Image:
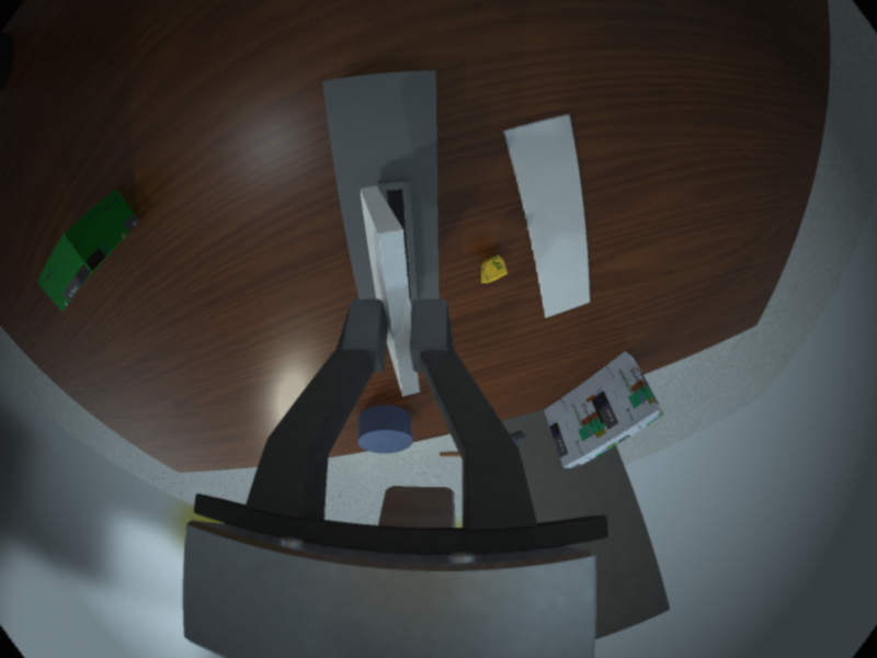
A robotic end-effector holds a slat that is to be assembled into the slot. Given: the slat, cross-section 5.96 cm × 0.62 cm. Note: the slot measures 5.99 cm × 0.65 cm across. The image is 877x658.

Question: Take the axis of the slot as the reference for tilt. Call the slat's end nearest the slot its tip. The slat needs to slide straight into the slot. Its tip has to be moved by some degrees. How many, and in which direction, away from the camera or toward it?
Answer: 7 degrees, toward the camera.

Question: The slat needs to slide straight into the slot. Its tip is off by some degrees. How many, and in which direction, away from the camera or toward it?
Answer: 7 degrees, away from the camera.

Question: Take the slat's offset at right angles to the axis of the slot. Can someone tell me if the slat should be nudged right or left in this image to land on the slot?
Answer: It should be nudged right.

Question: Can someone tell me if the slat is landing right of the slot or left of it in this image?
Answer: It's landing left of it.

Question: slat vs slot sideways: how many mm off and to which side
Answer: 9.8 mm, left

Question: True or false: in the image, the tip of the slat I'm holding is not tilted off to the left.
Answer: False

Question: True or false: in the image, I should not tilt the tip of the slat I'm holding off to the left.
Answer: True

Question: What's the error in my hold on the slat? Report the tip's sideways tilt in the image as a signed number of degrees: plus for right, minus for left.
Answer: -10°

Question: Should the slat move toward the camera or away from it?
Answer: away
